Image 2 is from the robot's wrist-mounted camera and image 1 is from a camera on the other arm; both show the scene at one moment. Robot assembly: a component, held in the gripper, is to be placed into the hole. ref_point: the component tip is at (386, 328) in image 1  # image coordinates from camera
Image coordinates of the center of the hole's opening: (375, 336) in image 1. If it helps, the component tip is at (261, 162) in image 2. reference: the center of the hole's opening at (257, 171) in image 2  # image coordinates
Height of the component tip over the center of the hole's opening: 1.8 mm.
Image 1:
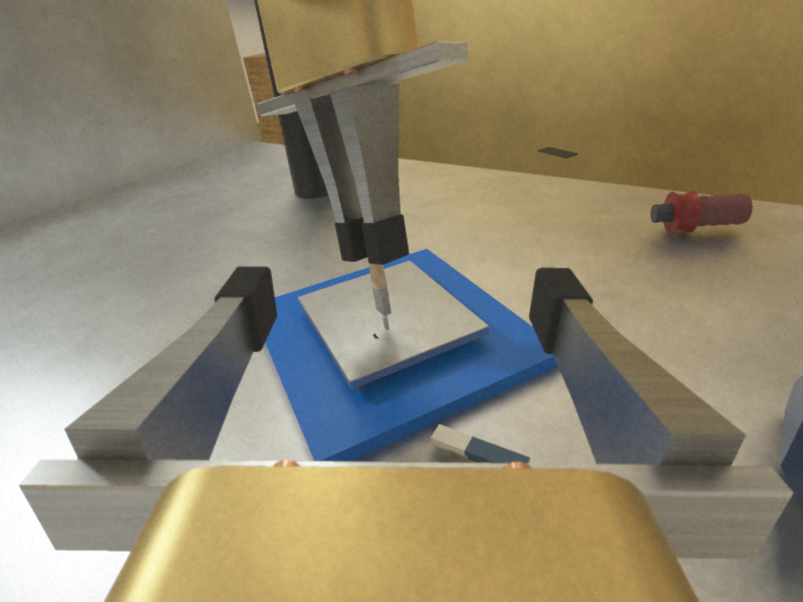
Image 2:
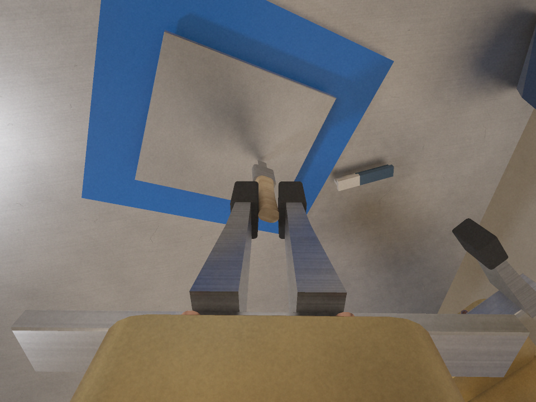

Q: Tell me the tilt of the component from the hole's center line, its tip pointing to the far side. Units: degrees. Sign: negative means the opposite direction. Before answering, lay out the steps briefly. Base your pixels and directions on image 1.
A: If it were straight, the component would be seen about 55° from end-on
It's seen about 63° from end-on
Its tail end leans 63 - 55 = 8° to the far side, so its tip points to the near side
Answer: -8

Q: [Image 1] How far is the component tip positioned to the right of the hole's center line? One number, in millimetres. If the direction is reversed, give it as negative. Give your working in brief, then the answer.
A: Tip at (386, 328), hole at (375, 336)
Gap along the axis ≈ 1.8 mm
Pushed straight in, it lands at (387, 331)
Its miss has a component of 12.2 px right
Scale that way ≈ 1.97 px/mm
Offset = 12.2 / 1.97 = 6.2 mm
Answer: 6.2

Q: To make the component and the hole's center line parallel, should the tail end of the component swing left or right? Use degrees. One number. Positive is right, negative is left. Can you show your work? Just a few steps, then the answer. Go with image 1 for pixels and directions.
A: Tip at (386, 328)
30 mm back along its center line: (377, 273)
If it were straight, that would be at (379, 277)
The difference has a component of 0.8 px left
At about 2.1 px/mm, that's 0.8 / 2.1 = 0.4 mm
Its tail end leans asin(0.4 / 30) = 1° that way, so its tip points right
Answer: 1

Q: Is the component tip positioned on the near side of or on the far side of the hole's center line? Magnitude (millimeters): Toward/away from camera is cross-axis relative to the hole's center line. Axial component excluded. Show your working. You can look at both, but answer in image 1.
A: Image 1: tip at (386, 328), hole at (375, 336)
Image 2: tip at (261, 162), hole at (257, 171)
Let g be the gap along the axis, d the offset away from image 1's camera, and s the offset to the right in image 1
s ≈ 6.2 mm
In image 1 it looks 3.0 mm out along the axis: 0.81 g + 0.59 d - 0.01 s = 3.0
In image 2 it looks -3.8 mm out along the axis: 0.53 g - 0.7 d - 0.47 s = -3.8
Solving: g = 1.8 mm, d = 2.7 mm
Answer: far side, 2.7 mm
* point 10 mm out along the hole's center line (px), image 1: (372, 320)
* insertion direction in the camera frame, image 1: [0.11, 0.84, 0.54]
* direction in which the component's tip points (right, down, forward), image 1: [0.14, 0.90, 0.41]
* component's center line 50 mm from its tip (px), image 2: (268, 212)
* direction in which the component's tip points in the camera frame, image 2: [-0.07, -0.53, 0.85]
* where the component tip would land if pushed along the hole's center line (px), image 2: (261, 160)
